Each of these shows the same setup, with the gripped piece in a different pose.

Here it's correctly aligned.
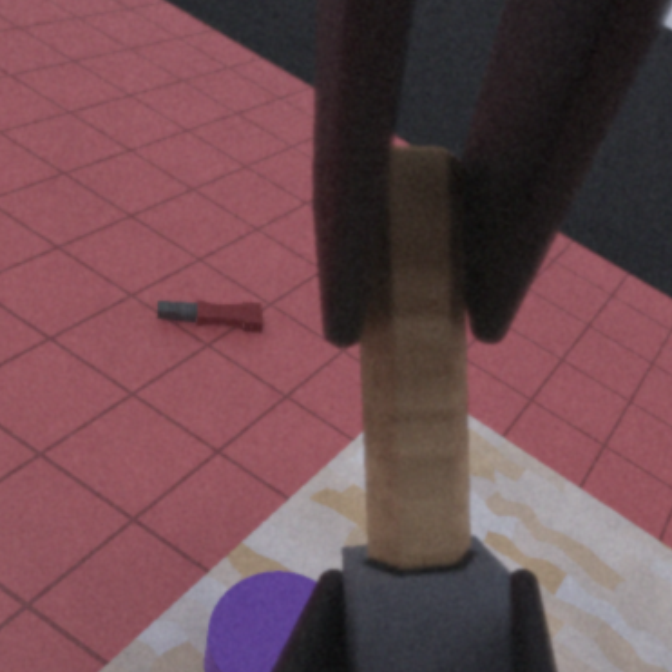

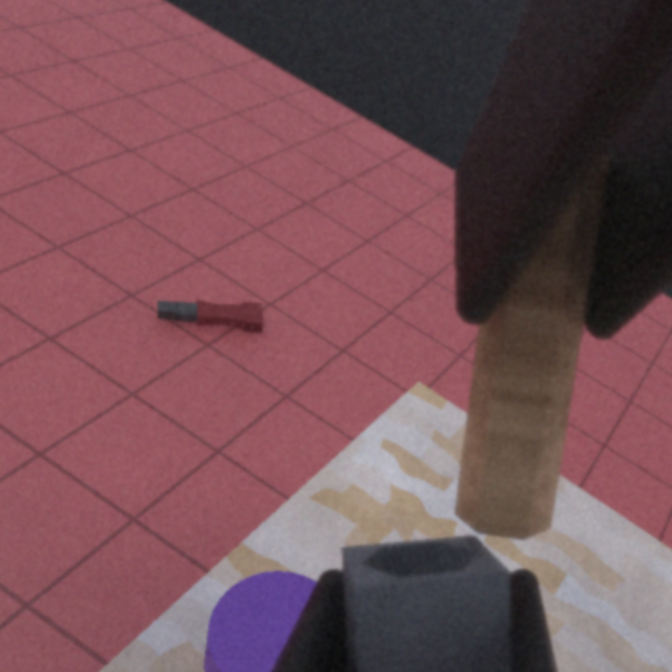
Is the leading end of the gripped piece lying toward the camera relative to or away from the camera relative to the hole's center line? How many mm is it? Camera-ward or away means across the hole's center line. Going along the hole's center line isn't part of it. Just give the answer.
6.0 mm away
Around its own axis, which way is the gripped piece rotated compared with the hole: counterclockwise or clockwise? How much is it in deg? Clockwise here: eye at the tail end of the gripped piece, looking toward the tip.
18° clockwise
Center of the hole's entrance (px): [420, 558]
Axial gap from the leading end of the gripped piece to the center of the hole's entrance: 2.3 mm
